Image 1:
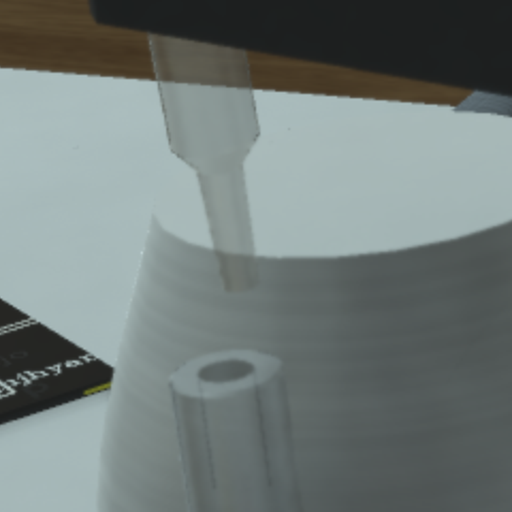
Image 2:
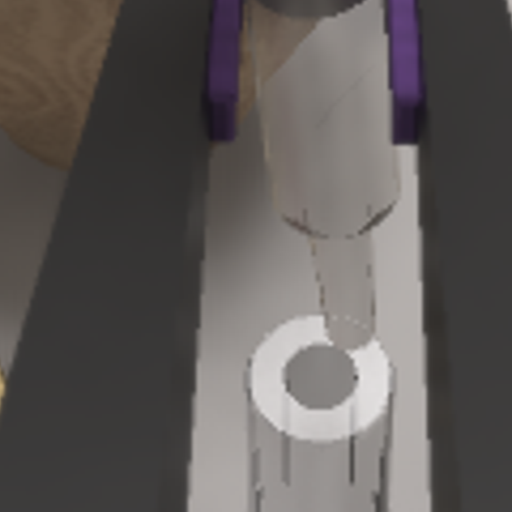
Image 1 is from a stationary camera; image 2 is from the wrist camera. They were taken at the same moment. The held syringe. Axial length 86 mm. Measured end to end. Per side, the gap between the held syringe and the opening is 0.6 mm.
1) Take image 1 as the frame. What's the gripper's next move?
Tilt the held syringe's back end 2° right and 4° away from the camera, pivoting on its tip. Move the held syringe 2.9 mm left and 1.1 mm towards the camera. Then push it straight in.
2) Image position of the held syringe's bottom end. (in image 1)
(241, 284)
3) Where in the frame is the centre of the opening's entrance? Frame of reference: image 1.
(225, 371)
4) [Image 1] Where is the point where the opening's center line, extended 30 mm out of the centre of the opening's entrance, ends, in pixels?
(188, 107)
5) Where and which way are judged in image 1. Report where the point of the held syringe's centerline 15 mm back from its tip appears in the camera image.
(217, 157)
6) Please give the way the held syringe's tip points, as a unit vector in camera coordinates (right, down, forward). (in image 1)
[0.21, 0.89, 0.41]
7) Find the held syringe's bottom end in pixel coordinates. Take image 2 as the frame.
(350, 329)
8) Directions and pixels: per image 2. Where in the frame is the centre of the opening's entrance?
(320, 376)
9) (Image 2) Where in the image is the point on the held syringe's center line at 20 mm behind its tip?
(332, 157)
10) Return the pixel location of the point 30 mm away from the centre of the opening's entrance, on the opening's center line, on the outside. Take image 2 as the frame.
(324, 127)
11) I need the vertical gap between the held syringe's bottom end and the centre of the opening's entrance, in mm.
9.3 mm
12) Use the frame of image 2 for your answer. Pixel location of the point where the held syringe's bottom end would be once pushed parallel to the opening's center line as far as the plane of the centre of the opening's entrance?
(348, 399)
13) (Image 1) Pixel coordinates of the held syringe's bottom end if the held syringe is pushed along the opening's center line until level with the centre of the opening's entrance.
(251, 363)
